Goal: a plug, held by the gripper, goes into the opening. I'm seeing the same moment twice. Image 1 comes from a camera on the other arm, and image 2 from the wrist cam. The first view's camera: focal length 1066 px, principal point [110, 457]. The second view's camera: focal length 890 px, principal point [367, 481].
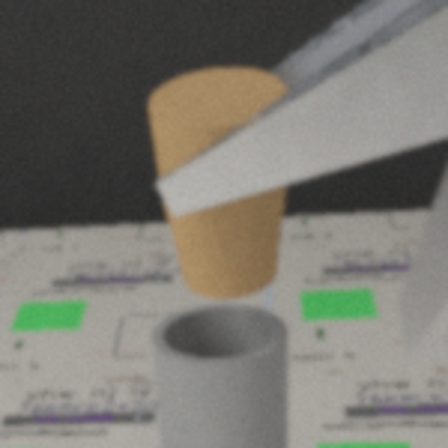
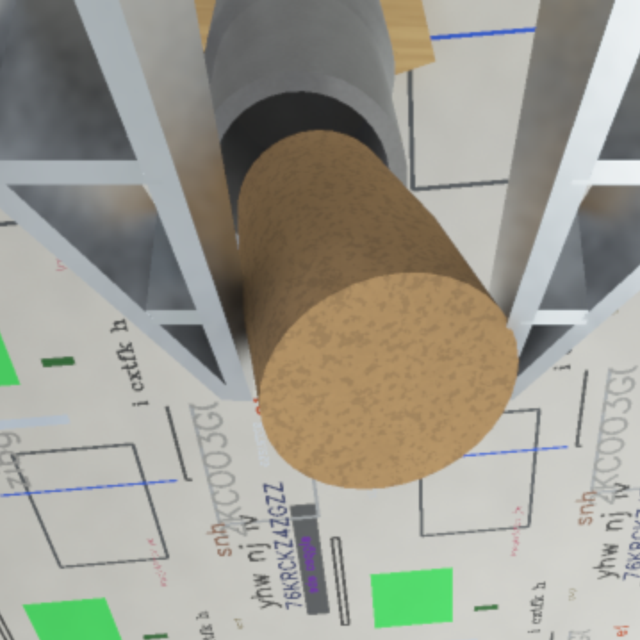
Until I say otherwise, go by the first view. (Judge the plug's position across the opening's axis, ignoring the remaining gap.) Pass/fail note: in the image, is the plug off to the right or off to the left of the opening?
Off to the right
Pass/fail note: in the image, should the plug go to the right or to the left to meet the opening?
To the left
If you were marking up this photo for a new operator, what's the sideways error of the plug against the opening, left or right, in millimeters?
Right, 3.4 mm
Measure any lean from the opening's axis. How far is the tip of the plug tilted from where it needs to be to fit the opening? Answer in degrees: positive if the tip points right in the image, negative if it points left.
+2°
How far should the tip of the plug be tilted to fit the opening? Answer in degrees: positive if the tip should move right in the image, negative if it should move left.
-2°
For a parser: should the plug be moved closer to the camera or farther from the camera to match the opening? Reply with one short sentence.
It should be moved farther from the camera.
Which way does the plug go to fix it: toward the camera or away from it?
Away from the camera, 2.4 mm.
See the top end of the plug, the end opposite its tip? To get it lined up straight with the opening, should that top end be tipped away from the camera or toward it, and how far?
Away from the camera, 10 degrees.
